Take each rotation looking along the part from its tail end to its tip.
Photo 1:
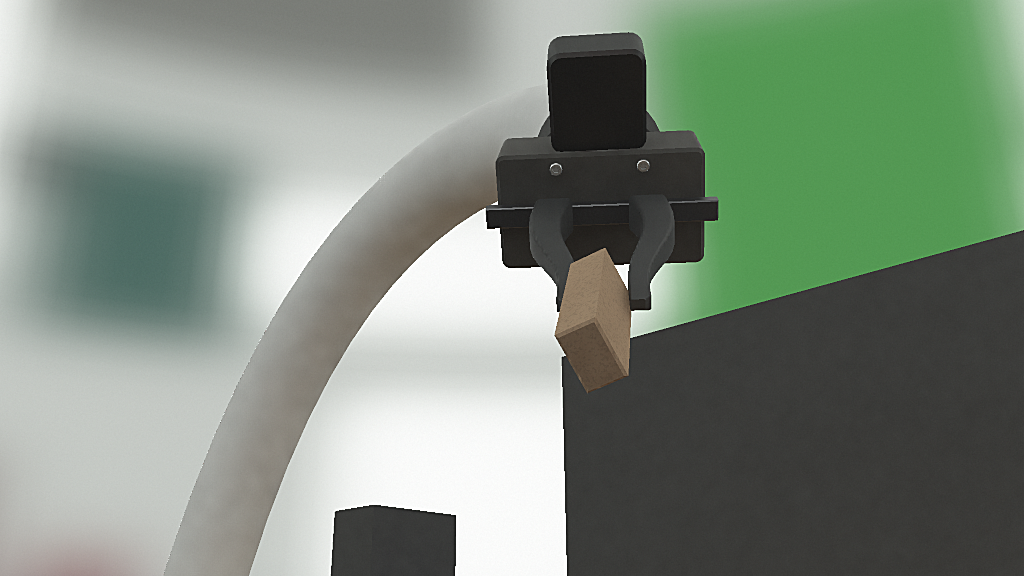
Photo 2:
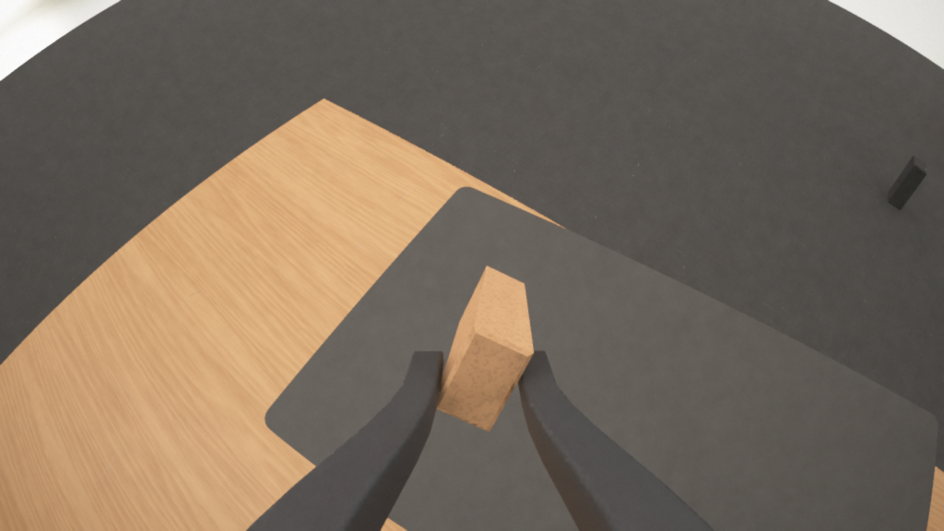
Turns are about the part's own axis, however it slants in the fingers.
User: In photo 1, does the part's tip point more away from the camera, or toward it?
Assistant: toward
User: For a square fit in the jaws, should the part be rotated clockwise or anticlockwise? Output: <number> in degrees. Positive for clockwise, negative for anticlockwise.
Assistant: -25
